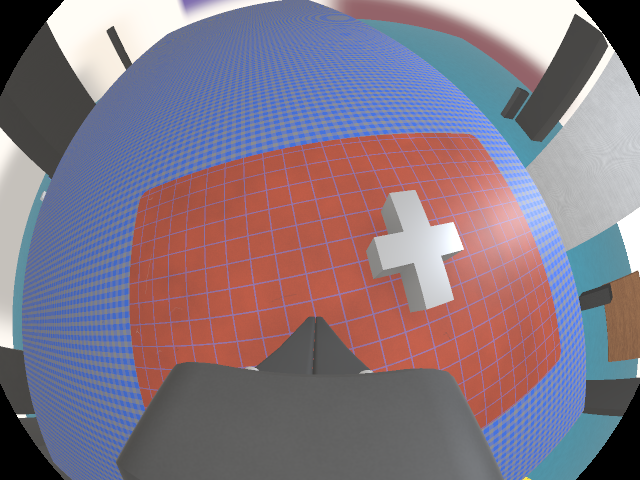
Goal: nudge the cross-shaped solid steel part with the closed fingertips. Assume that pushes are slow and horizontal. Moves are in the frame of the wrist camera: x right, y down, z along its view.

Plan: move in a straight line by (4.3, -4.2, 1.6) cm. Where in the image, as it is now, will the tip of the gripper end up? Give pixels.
(384, 244)

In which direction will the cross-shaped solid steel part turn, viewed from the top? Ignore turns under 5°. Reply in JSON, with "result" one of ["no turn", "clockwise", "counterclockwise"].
{"result": "clockwise"}

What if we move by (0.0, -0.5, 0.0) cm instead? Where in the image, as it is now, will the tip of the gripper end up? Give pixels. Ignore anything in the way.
(315, 310)
